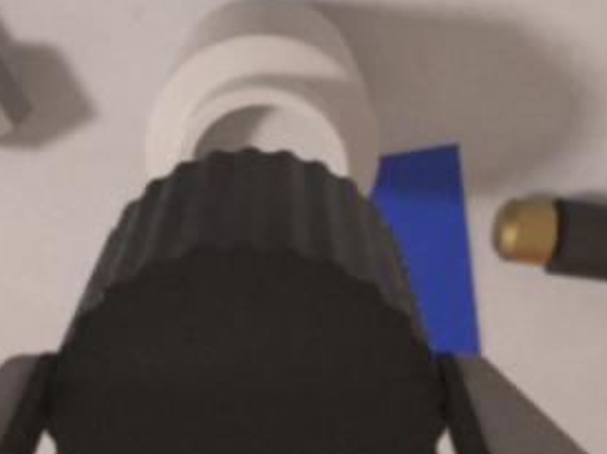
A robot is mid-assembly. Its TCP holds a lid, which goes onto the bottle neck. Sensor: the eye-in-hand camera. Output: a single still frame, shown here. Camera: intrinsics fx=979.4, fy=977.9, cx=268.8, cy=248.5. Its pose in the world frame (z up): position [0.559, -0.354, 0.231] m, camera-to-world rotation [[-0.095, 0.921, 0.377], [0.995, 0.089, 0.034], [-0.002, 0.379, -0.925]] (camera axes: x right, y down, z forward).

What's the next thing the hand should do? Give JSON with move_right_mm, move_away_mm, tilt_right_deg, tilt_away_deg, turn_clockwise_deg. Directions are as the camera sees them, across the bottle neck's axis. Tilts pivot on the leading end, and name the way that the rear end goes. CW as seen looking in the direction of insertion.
{"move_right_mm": 0.7, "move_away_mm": 3.7, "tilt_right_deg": 0, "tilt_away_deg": 0, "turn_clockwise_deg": 0}

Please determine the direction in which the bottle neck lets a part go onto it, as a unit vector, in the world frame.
[0.00, 0.00, -1.00]

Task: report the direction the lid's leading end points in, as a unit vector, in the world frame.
[0.00, 0.01, -1.00]

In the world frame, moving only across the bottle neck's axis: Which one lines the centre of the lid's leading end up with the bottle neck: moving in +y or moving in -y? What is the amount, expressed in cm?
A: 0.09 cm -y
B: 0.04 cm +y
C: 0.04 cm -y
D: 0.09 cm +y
D

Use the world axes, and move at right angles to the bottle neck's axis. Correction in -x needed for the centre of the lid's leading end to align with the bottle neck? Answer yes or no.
No
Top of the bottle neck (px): (262, 175)
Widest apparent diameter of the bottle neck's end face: 171 px
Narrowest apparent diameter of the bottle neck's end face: 162 px
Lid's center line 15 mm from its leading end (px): (249, 355)
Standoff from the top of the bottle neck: 5.80 cm
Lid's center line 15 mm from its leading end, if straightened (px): (250, 355)
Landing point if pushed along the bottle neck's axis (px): (258, 155)
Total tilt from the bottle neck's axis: 0°
